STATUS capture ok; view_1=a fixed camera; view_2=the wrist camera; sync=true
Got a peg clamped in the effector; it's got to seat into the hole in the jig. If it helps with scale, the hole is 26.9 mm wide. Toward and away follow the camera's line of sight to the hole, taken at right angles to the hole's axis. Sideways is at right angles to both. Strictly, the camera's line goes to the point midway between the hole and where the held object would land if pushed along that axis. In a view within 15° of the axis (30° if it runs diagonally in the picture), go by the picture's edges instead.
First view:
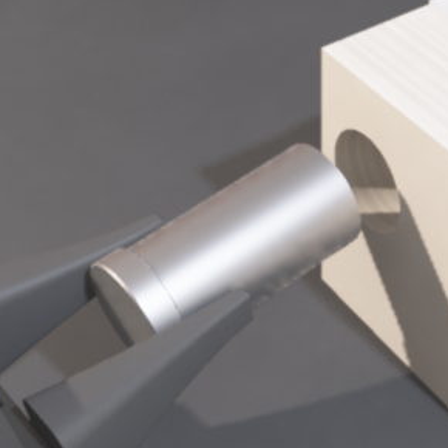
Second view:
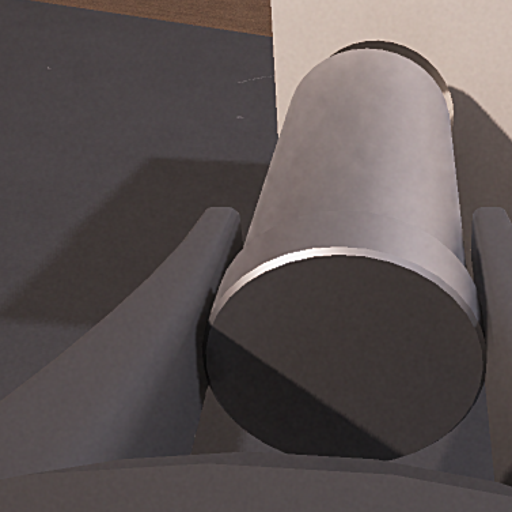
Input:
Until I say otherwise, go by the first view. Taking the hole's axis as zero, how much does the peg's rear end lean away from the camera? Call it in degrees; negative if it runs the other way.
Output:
-0.8
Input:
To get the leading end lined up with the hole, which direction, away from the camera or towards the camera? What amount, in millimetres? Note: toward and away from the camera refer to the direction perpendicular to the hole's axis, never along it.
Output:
1.7 mm away
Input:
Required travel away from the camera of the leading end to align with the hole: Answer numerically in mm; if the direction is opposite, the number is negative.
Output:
1.7
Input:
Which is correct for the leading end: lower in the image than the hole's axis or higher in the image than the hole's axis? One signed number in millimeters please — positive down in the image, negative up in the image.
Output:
-1.6
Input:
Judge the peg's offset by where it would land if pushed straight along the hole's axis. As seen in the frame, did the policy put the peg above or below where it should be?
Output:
Above
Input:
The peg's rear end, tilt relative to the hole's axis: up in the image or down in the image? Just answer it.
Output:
down
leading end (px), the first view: [323, 193]
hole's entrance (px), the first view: [366, 181]
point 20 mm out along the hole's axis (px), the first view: [295, 213]
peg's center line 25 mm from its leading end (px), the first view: [239, 247]
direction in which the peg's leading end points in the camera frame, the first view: [0.80, -0.53, 0.29]
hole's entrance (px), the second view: [378, 114]
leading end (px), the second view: [368, 126]
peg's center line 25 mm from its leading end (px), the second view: [361, 204]
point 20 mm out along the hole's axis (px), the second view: [361, 156]
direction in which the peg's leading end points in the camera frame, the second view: [0.00, -0.49, 0.87]
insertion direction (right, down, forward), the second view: [0.10, -0.41, 0.91]
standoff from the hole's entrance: 12.3 mm
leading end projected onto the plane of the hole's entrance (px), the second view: [379, 102]
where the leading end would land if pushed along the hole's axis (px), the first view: [366, 174]
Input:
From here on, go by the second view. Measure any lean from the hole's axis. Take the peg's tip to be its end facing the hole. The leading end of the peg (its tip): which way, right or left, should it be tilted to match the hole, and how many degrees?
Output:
Right, 7.4°
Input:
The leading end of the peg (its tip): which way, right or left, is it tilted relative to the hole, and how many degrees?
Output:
Left, 7.4°
